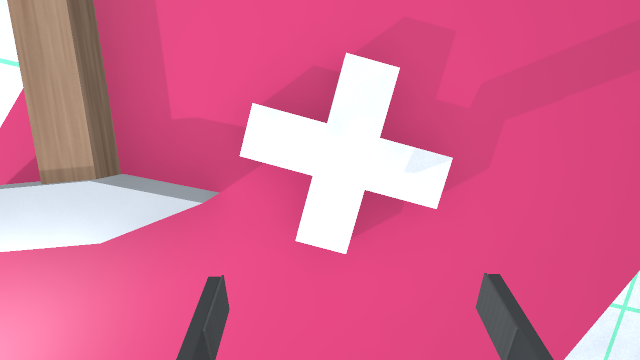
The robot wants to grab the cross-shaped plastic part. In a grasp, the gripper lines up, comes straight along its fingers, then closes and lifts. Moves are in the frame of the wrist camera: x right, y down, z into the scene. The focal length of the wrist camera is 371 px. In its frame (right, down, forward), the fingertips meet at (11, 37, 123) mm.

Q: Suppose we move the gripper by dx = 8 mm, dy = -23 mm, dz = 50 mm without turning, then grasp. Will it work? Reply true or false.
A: true

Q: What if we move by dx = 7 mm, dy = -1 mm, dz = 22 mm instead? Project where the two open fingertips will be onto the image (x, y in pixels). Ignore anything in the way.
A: (257, 272) and (472, 271)
